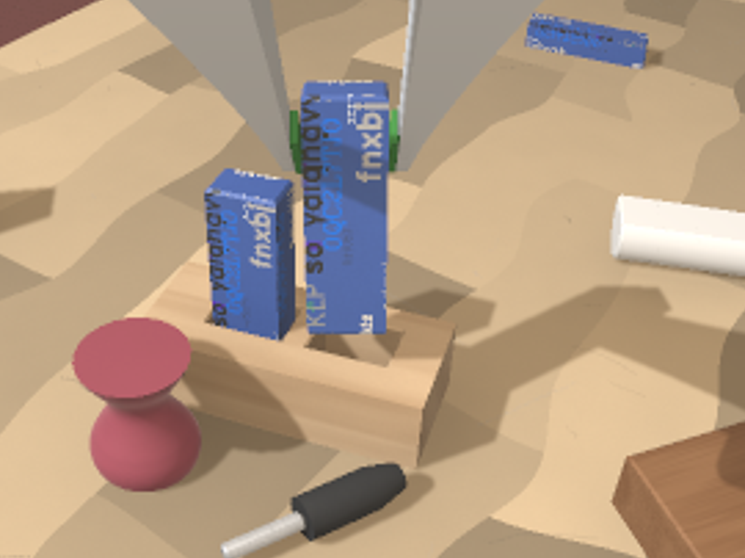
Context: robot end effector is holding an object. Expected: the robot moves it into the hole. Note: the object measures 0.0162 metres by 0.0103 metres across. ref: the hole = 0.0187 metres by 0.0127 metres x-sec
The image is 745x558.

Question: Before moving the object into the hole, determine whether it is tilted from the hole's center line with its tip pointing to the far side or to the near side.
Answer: near side

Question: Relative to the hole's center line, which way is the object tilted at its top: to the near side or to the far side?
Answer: far side

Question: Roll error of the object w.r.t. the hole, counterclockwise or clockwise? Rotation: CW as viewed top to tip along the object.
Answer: counterclockwise

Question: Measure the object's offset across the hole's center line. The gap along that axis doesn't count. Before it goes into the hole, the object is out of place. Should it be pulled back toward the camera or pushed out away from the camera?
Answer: Pushed out

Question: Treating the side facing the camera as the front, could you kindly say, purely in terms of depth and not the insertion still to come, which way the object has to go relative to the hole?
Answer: Toward the back

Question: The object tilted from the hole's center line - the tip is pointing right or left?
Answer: right

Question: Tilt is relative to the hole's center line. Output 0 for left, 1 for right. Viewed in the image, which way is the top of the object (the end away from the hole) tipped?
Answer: 0

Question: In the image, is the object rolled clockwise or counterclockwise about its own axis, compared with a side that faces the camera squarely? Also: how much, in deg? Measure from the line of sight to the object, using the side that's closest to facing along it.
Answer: clockwise, 1°
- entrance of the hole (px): (355, 338)
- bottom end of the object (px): (346, 323)
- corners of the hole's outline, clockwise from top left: (325, 312), (403, 330), (386, 365), (306, 346)
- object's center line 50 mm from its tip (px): (345, 95)
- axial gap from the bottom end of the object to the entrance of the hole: 10.7 mm
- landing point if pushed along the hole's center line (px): (345, 360)
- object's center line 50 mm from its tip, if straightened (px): (354, 110)
